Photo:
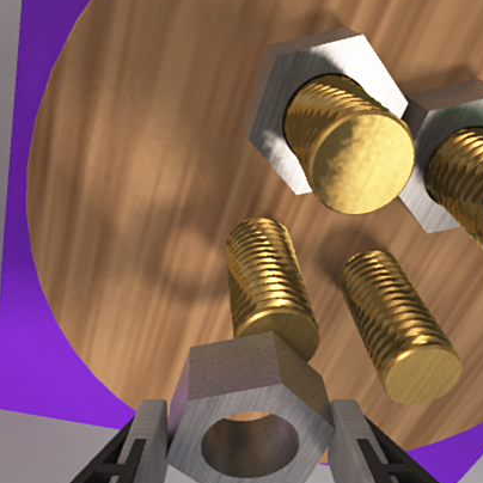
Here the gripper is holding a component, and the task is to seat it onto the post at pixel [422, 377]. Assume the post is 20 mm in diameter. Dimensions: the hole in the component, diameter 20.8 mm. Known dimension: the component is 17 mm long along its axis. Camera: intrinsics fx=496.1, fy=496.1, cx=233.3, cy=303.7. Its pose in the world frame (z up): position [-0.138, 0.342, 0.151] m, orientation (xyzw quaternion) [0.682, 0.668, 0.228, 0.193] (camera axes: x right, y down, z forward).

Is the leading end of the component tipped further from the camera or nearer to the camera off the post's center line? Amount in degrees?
Further, 1 deg
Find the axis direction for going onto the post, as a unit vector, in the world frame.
[0.00, 0.00, -1.00]
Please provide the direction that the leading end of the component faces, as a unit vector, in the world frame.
[0.02, 0.01, -1.00]
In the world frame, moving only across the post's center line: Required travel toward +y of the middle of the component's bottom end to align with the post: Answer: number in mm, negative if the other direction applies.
43.0
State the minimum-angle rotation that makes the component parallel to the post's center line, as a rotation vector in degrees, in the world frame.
[0, 1, 0]
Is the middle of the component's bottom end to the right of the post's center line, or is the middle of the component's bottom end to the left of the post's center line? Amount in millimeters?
Left, 41.1 mm
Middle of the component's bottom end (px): (245, 390)
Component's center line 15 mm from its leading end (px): (249, 439)
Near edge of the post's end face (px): (418, 351)
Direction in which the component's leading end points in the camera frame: [-0.04, -0.55, 0.83]
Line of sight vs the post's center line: 48 deg
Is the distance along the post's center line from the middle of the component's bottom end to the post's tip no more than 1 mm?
Yes
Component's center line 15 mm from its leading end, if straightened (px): (250, 440)
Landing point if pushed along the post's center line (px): (244, 388)
